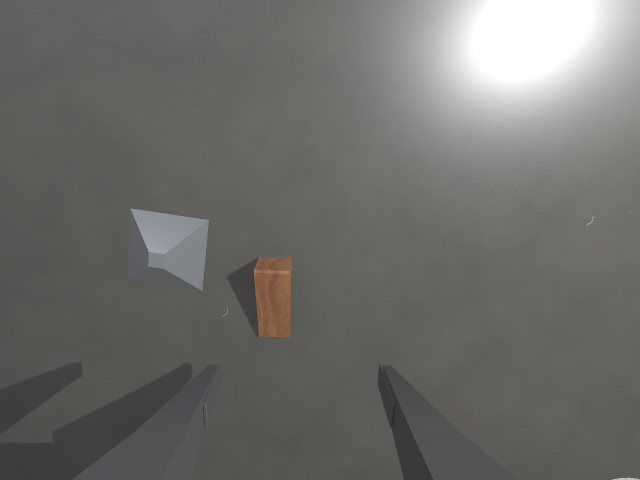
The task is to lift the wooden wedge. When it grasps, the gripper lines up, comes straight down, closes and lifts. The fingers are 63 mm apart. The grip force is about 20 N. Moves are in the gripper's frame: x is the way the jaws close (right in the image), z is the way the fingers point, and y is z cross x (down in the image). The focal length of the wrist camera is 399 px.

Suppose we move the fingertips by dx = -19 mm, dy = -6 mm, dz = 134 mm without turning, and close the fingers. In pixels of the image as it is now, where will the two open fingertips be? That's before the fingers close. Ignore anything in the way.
(232, 258) and (319, 259)

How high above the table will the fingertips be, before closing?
9 mm

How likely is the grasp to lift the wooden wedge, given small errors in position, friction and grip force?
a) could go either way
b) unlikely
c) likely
c
